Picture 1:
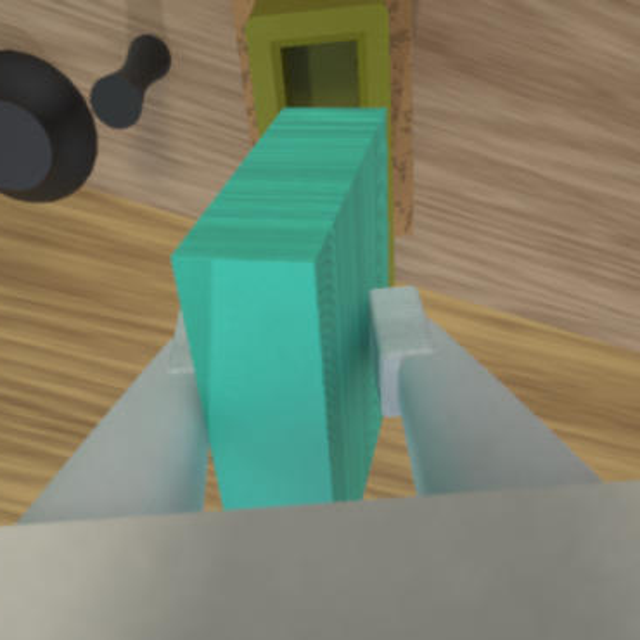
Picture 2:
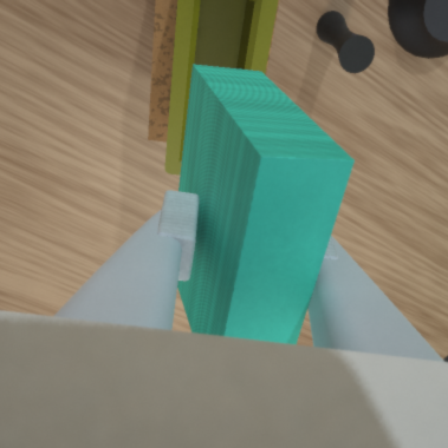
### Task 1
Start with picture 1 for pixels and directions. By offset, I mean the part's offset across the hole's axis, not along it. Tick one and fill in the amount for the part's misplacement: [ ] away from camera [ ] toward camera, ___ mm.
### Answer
Toward camera, 4.8 mm
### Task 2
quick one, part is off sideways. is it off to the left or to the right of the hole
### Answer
to the right
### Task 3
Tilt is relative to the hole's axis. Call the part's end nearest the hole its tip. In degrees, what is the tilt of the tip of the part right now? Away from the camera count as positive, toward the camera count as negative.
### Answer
-2°
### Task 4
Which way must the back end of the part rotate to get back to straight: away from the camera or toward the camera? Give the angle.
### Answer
Toward the camera, 2°
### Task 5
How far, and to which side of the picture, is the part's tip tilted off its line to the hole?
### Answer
12° to the right
